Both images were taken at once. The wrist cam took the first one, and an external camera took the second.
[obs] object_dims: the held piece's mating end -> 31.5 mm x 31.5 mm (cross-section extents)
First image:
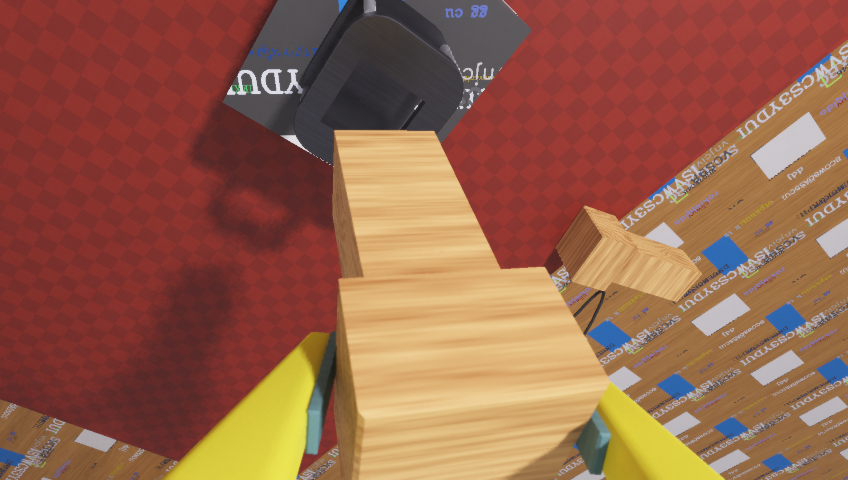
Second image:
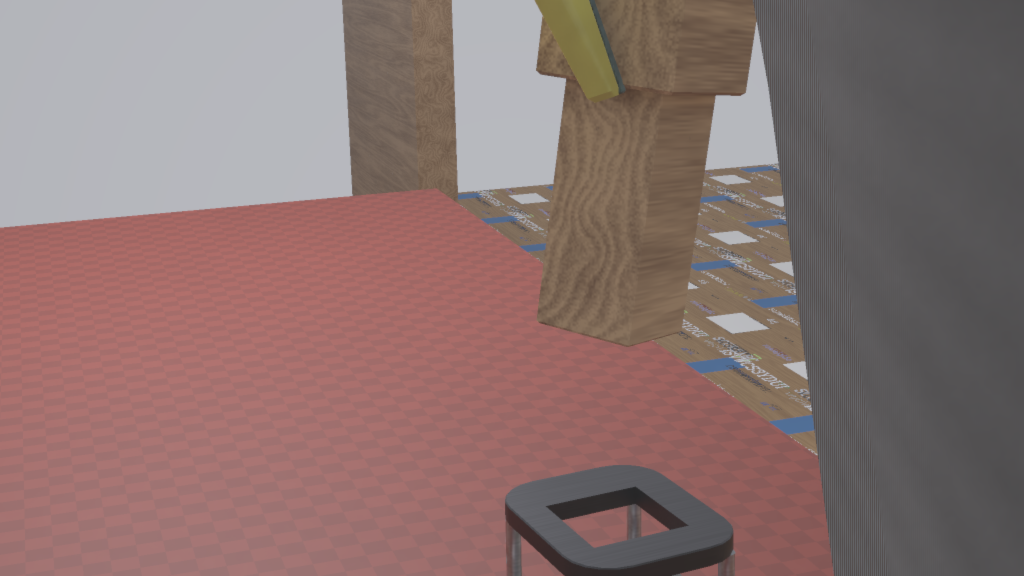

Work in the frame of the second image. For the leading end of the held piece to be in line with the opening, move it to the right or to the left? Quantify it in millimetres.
2 mm right
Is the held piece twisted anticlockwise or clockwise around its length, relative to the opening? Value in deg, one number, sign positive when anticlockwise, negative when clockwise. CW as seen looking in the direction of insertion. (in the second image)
30
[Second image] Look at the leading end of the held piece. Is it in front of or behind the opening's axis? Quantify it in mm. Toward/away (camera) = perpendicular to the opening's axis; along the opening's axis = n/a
3 mm behind
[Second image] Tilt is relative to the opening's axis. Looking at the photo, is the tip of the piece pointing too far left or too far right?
It's pointing too far left.
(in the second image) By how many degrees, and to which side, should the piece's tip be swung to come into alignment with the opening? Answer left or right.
7 degrees, right
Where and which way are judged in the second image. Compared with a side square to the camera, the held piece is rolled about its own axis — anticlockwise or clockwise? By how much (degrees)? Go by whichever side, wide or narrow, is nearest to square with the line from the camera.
29° clockwise
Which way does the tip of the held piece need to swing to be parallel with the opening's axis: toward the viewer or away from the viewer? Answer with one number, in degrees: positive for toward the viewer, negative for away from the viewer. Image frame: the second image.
-5
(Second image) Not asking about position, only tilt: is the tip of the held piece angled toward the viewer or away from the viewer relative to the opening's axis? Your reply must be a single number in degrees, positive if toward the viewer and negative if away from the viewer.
5
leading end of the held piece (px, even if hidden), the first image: (380, 172)
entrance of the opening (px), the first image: (372, 111)
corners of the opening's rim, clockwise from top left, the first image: (361, 57), (425, 102), (382, 159), (319, 121)
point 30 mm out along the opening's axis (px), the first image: (374, 142)
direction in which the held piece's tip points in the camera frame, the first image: [-0.21, -0.65, 0.73]
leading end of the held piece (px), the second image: (609, 328)
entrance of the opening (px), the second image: (615, 515)
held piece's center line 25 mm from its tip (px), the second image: (620, 245)
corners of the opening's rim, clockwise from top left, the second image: (545, 506), (635, 486), (688, 525), (594, 547)
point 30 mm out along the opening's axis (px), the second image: (615, 423)
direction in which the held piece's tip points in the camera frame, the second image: [-0.11, 0.97, 0.21]
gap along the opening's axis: 59 mm
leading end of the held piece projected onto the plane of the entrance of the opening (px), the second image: (609, 511)
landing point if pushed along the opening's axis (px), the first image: (376, 105)
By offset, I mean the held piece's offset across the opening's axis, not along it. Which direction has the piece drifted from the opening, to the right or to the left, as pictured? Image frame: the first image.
It has drifted to the right.
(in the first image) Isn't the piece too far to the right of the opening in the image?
Yes
